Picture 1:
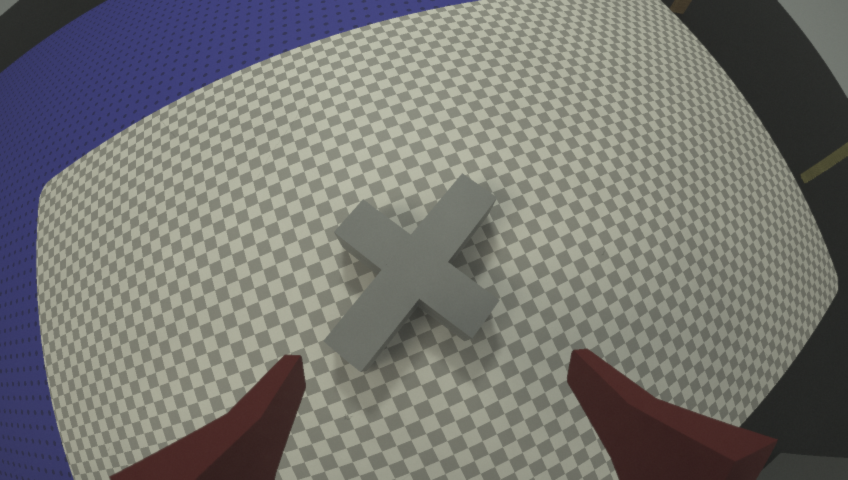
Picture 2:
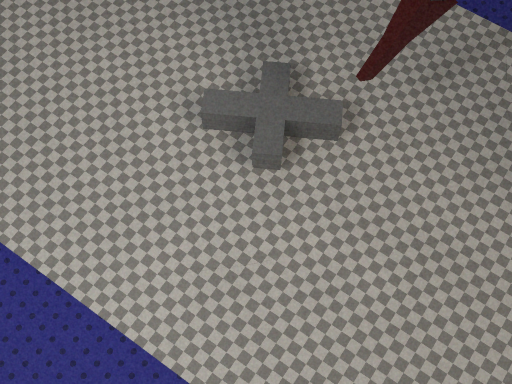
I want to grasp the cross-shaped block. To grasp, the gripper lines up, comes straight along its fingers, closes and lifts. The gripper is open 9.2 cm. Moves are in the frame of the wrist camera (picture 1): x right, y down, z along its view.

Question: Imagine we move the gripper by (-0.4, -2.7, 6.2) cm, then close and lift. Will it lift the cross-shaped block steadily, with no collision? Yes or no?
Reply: No
